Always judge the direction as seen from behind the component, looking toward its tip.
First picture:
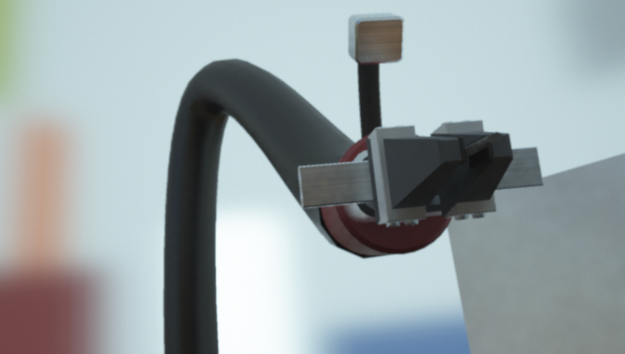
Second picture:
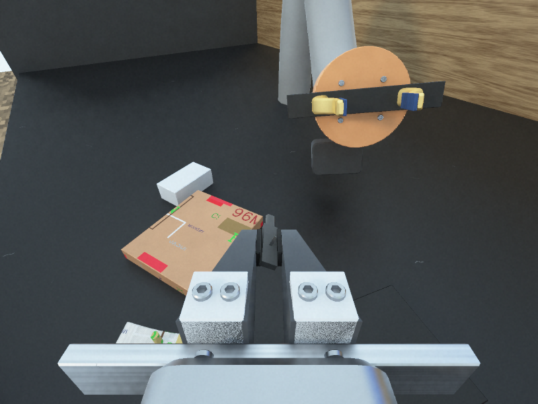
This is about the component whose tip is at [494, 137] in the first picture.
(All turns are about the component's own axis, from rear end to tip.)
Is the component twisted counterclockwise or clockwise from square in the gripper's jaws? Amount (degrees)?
clockwise, 24 deg

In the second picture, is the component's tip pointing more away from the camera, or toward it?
away

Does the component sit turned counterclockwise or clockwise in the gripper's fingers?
clockwise

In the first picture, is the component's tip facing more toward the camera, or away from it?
toward
